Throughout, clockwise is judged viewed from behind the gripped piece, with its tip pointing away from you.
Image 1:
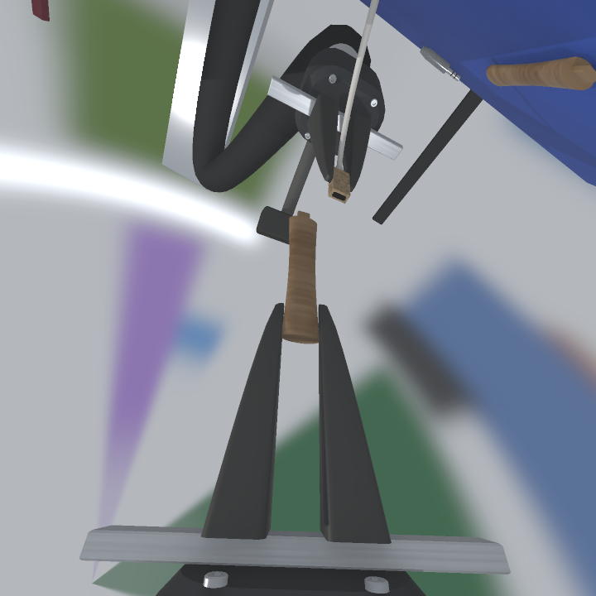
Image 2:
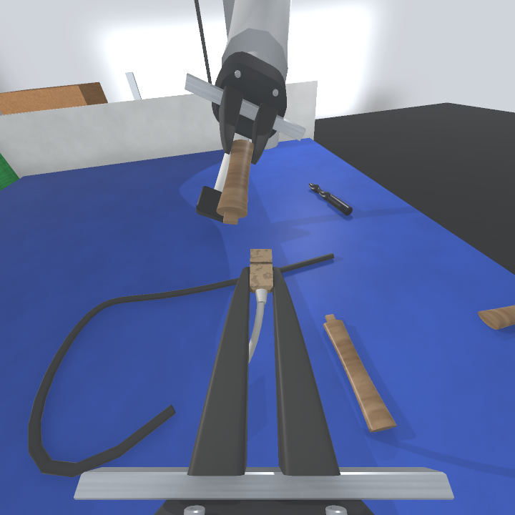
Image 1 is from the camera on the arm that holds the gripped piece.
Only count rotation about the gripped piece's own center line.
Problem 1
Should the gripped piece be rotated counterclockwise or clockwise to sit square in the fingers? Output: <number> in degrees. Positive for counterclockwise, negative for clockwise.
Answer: 16
